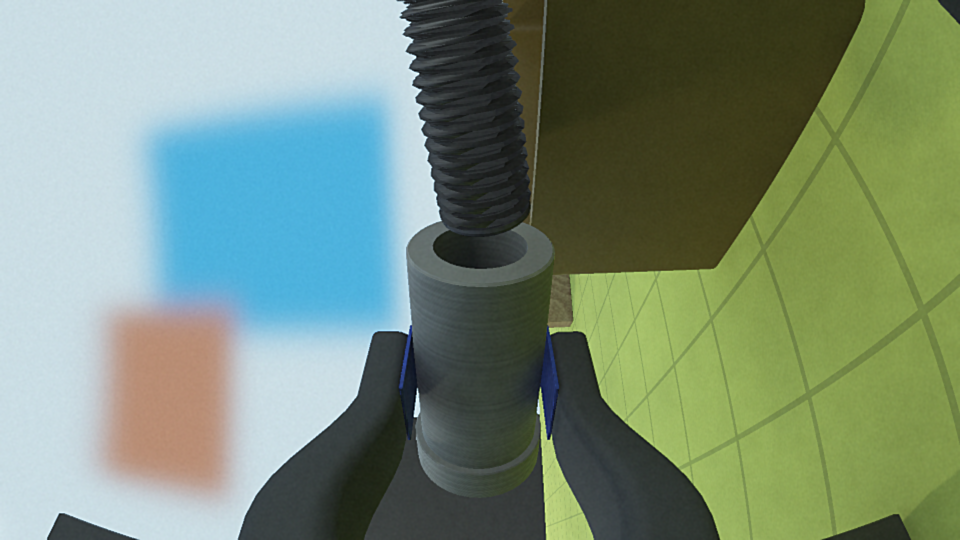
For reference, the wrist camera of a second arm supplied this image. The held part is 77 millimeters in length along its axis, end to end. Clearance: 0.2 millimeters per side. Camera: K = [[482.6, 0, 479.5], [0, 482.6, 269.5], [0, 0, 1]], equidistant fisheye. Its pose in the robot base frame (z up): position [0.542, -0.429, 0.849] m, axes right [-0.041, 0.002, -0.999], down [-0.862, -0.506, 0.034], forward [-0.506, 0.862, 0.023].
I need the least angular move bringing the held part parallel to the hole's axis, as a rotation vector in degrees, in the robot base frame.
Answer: [0, 8, 9]

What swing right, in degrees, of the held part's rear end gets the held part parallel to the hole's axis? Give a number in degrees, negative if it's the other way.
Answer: 7.9

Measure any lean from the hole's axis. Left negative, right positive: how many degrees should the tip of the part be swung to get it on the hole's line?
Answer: -7.9°

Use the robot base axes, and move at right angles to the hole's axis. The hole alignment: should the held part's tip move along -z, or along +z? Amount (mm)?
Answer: 0.9 mm +z

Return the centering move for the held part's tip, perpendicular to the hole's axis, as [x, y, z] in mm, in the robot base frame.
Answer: [0.0, -1.6, 0.9]

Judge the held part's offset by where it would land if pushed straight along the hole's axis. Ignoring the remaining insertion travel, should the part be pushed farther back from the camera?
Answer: No.

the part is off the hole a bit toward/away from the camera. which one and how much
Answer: away, 1.6 mm

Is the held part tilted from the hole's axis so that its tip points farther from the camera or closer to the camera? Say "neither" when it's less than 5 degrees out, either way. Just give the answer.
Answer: Farther

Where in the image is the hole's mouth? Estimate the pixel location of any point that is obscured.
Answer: (480, 244)

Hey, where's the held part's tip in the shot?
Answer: (486, 212)

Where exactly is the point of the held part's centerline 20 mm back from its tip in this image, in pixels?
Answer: (469, 101)

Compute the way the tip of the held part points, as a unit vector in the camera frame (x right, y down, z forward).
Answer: [0.13, 0.77, 0.62]

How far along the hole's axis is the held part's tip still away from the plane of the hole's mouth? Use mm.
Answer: 5.5 mm

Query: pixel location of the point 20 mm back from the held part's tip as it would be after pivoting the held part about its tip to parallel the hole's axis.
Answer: (487, 95)

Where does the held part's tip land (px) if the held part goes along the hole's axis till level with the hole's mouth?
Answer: (485, 240)
